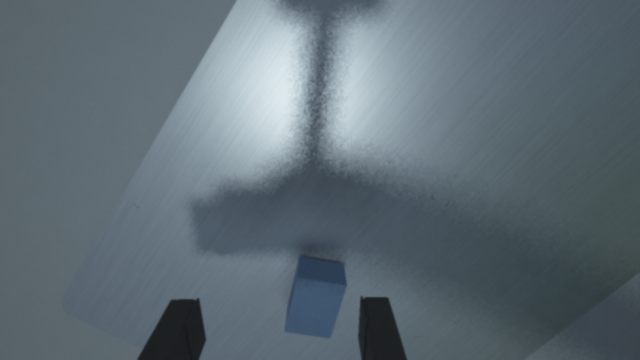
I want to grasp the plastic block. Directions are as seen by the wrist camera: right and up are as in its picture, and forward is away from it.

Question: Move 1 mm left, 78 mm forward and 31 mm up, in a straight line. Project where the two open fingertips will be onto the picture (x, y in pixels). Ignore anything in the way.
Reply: (243, 219) and (342, 218)

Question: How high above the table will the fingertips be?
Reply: -30 mm

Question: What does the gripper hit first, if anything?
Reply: The table
